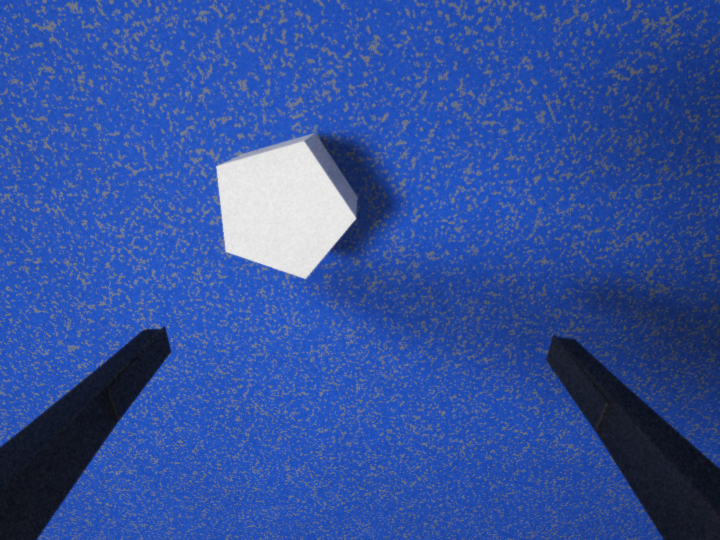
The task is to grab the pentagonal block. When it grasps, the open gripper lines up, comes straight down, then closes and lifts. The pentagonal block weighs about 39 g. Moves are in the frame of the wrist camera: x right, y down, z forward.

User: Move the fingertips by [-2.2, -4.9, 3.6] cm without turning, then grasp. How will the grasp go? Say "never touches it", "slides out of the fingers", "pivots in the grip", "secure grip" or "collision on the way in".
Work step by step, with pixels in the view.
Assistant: Open fingertips: [160, 193] and [444, 199]
Their height above the table: 0.9 cm
Way in: clear.
The fingers overlap it by 2.0 cm from their tips.
Width at the pads: 4.4 cm
Once gripped, the pads press on it head-on.
Weight: about 39 g
Center of mass: [289, 203], 0.2 cm horizontally from the middle of where it's gripped
The pads can hold that.
Answer: secure grip
